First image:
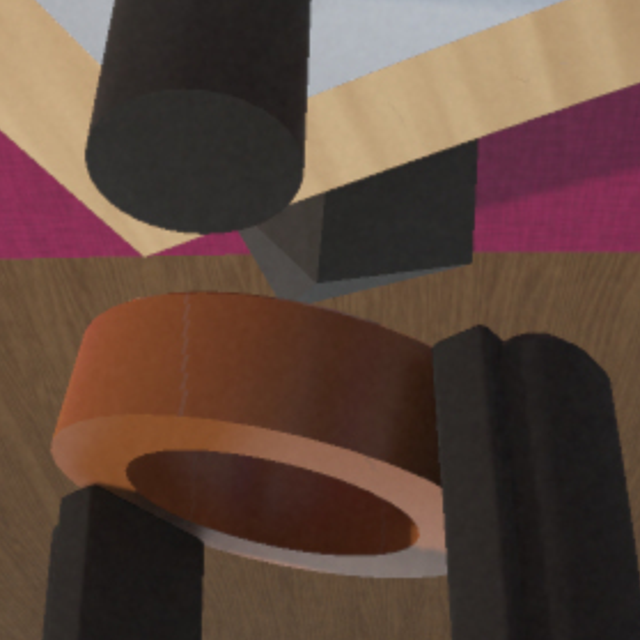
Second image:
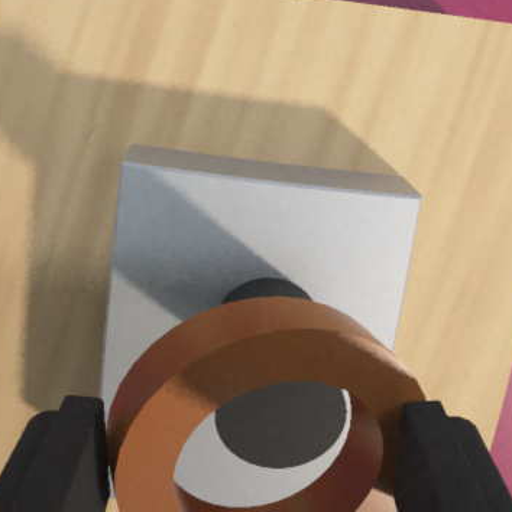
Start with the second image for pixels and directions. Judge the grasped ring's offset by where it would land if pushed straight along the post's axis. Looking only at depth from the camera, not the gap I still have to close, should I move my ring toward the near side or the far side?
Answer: Toward the far side.
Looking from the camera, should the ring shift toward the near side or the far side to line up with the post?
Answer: Far side
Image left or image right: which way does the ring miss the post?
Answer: Image left
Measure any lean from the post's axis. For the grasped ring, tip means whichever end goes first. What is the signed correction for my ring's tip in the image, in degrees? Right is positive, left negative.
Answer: 13°
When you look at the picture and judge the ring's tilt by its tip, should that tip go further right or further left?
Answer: The tip should go further right.
